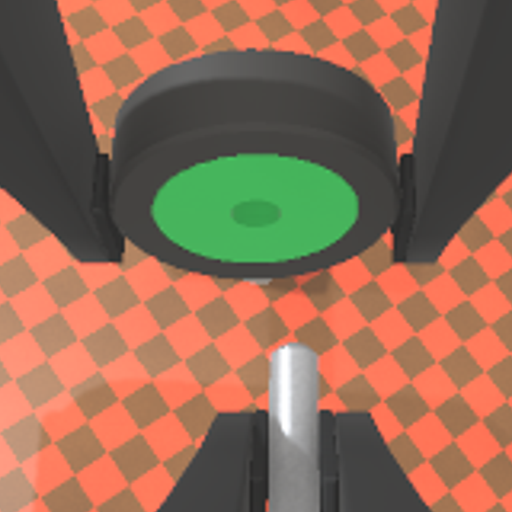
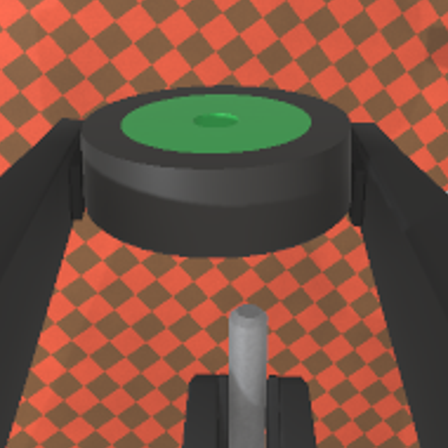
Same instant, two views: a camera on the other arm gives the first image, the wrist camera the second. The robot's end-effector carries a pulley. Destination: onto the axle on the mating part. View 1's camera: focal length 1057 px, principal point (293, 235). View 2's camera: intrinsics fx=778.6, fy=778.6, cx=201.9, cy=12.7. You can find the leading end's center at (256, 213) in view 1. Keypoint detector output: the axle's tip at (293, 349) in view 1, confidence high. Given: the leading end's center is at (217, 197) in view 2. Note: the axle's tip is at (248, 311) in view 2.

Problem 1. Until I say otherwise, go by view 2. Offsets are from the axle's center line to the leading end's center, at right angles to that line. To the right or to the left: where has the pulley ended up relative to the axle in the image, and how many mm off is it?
To the left, 5.3 mm
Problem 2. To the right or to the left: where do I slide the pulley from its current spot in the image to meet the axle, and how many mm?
To the right, 5.3 mm
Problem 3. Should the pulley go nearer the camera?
No
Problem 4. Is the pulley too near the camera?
Yes
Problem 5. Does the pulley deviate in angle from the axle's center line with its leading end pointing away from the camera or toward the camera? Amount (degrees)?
toward, 1 degree
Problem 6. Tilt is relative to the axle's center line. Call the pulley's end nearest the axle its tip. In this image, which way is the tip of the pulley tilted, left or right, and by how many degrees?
Right, 2 degrees
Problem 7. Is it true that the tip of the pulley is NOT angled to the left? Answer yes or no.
yes
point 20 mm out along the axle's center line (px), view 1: (293, 219)
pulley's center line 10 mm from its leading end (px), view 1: (255, 155)
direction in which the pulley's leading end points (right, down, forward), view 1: [0.03, 0.86, -0.51]
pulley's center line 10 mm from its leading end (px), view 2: (216, 137)
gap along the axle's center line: 20.1 mm
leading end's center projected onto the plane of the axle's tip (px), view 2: (216, 314)
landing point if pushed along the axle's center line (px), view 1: (253, 345)
